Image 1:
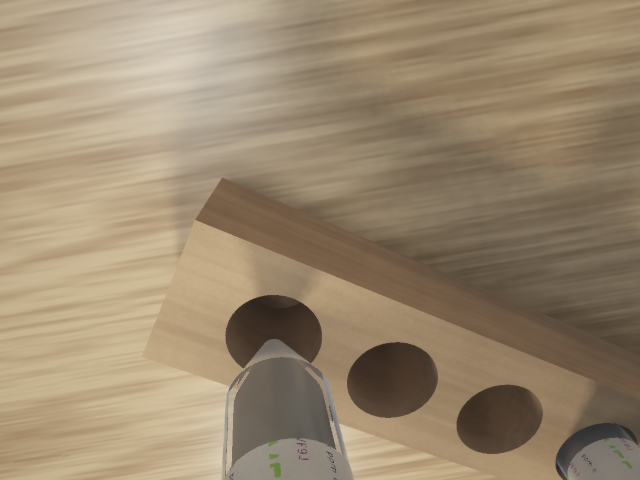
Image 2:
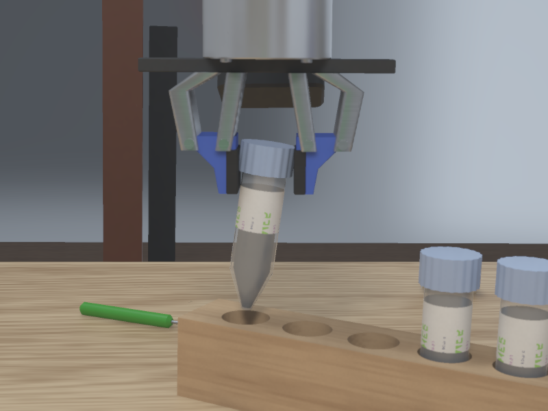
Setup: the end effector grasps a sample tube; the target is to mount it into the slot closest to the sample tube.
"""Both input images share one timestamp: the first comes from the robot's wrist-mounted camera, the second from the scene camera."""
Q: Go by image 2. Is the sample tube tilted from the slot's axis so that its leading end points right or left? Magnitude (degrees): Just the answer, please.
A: Left, 6°
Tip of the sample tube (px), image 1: (273, 348)
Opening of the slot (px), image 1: (274, 337)
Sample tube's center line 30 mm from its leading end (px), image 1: (283, 449)
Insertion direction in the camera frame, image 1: [-0.04, -0.36, 0.93]
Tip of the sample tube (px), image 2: (246, 308)
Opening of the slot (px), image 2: (245, 317)
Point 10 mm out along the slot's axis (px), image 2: (246, 296)
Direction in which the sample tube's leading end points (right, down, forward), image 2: [-0.14, 0.98, 0.17]
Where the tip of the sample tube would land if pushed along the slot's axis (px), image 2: (246, 317)
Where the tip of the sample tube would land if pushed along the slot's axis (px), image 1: (274, 337)
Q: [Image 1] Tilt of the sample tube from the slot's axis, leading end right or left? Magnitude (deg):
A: Left, 6°
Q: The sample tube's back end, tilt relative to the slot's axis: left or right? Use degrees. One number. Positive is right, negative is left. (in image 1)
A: +6
